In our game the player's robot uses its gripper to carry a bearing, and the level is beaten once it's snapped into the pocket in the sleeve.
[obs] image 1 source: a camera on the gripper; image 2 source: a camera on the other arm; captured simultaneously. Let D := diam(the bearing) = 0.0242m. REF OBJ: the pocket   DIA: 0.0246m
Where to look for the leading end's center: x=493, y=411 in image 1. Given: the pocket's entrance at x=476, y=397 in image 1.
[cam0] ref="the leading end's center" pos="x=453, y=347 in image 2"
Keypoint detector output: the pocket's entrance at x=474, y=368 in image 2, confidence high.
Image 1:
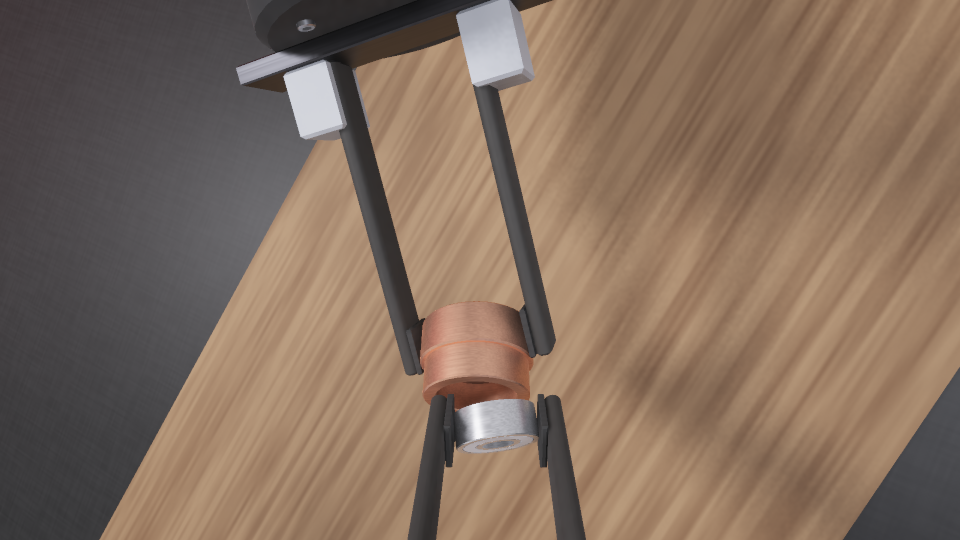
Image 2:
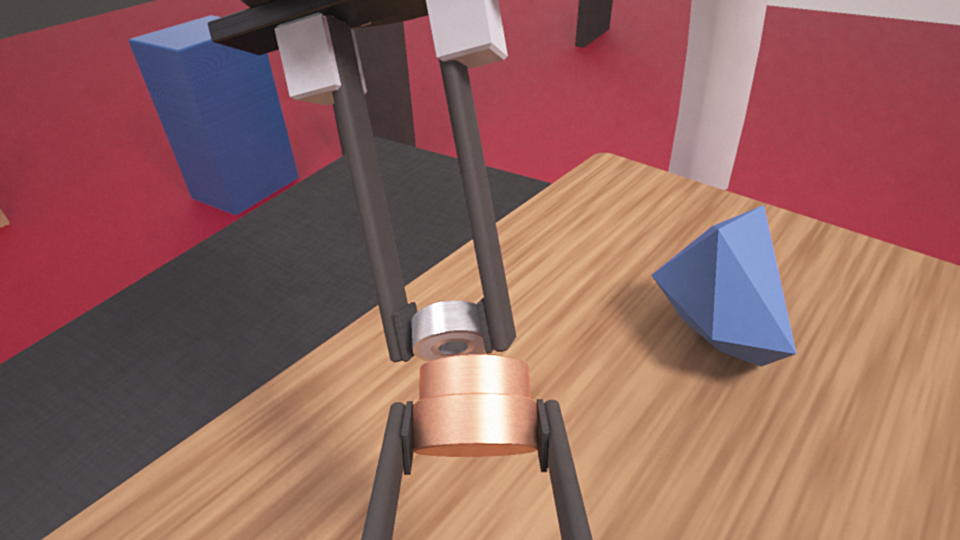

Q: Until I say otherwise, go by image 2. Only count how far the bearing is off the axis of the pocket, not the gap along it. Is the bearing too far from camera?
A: No

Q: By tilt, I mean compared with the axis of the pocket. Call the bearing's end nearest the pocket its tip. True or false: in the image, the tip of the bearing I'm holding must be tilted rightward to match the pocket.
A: False

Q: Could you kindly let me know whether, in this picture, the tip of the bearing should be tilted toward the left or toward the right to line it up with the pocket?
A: The tip should be tilted toward the left.

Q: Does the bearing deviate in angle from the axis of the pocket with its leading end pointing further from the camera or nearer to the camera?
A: nearer

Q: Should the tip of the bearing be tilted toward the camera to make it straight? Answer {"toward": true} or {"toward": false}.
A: {"toward": false}

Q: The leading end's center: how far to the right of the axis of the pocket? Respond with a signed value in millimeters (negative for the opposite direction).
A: -6.4

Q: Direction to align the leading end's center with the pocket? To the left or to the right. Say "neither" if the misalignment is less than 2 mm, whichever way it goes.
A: right
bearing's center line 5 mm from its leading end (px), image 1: x=496, y=428
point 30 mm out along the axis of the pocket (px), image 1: x=475, y=501
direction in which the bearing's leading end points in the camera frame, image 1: [-0.13, -0.87, 0.47]
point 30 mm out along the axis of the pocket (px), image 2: x=473, y=276
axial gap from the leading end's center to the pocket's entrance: 5.8 mm
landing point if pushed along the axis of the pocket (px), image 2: x=453, y=366
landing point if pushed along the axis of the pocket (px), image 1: x=493, y=392
